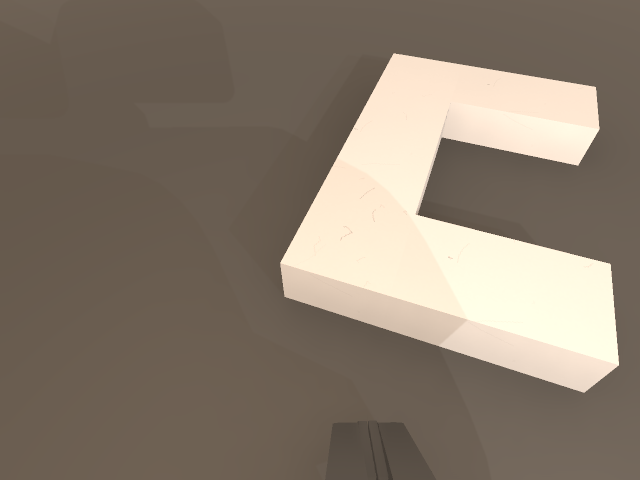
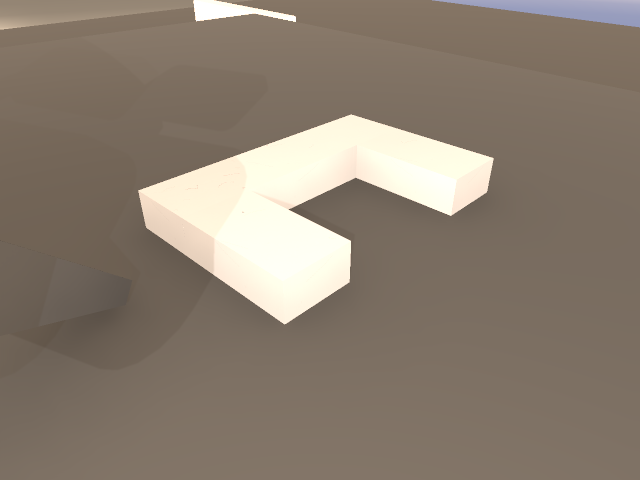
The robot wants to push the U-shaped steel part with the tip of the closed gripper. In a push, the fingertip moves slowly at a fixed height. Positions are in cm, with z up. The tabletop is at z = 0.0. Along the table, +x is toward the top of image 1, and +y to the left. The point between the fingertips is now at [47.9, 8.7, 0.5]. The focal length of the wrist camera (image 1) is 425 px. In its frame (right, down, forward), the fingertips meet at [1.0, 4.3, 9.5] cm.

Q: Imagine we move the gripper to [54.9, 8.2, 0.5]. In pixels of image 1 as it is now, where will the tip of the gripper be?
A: [366, 208]

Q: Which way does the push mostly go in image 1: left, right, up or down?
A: up

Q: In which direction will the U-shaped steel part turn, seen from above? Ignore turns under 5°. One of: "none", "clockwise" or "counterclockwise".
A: clockwise

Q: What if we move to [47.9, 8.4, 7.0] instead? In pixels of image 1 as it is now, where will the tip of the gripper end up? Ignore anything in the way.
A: [449, 250]
